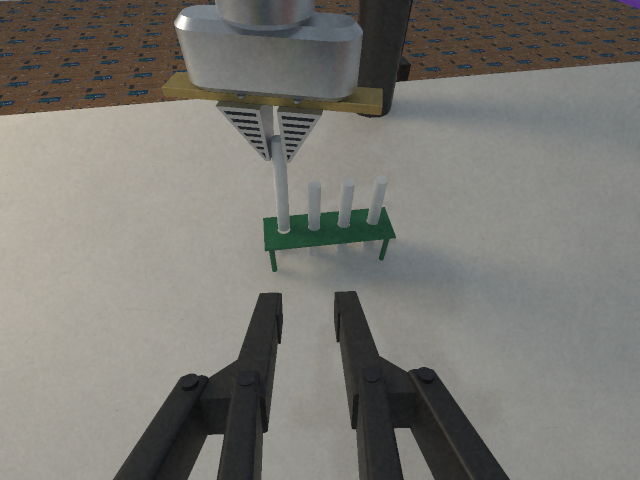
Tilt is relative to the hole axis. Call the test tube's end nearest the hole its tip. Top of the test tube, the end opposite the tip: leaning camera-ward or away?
Away
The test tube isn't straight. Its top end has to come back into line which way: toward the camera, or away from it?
toward
